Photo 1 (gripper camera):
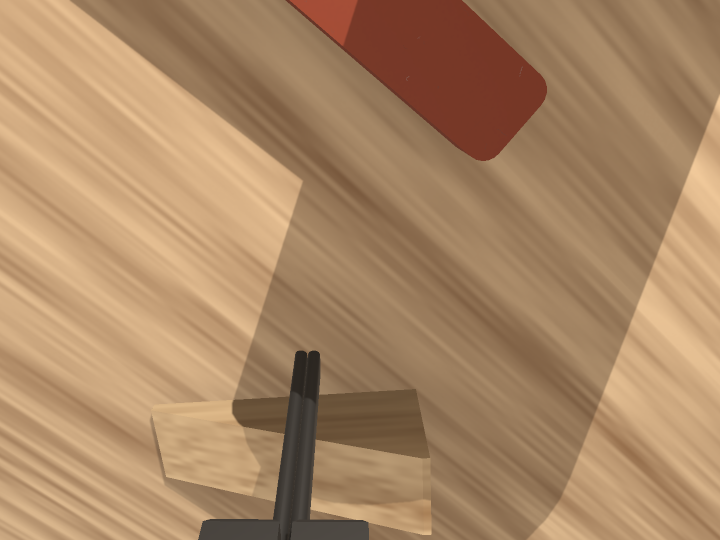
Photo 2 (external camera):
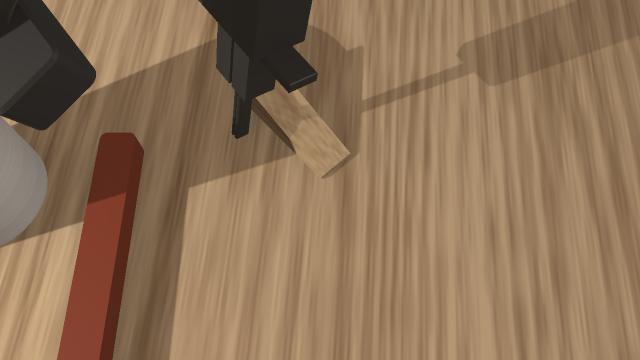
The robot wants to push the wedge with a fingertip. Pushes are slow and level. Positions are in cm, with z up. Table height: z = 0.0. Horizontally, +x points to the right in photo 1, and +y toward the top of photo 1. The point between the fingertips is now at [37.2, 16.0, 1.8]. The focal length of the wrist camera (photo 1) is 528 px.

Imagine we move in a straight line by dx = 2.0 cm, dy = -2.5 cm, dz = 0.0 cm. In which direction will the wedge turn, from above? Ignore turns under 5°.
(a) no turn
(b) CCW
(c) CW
c

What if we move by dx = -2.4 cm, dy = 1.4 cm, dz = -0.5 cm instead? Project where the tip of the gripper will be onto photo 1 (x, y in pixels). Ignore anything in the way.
[215, 306]

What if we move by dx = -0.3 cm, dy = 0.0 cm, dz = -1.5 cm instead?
[301, 336]
